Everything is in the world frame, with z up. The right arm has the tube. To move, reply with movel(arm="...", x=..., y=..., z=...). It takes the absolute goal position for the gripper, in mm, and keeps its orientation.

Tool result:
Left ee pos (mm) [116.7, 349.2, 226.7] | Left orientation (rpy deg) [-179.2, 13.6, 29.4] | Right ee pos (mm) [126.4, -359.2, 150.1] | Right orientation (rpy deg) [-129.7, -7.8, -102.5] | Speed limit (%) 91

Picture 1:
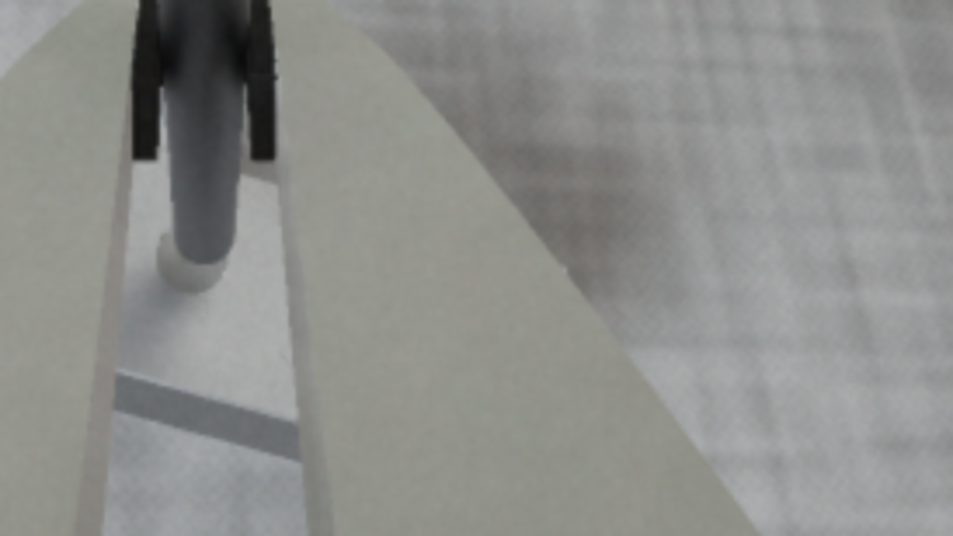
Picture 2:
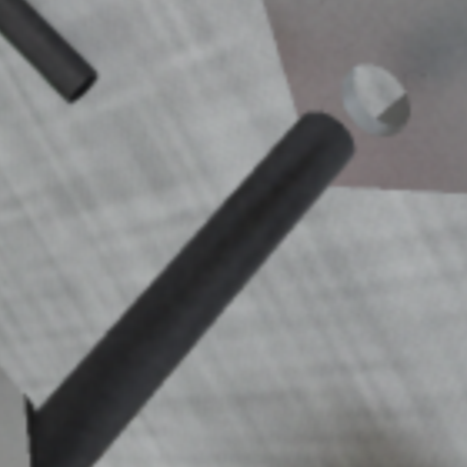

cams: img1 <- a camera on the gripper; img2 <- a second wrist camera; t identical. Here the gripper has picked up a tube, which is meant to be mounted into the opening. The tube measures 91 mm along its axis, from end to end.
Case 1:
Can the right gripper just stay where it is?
movel(arm="right", x=126.4, y=-359.2, z=150.1)
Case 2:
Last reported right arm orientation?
[-129.7, -7.8, -102.5]
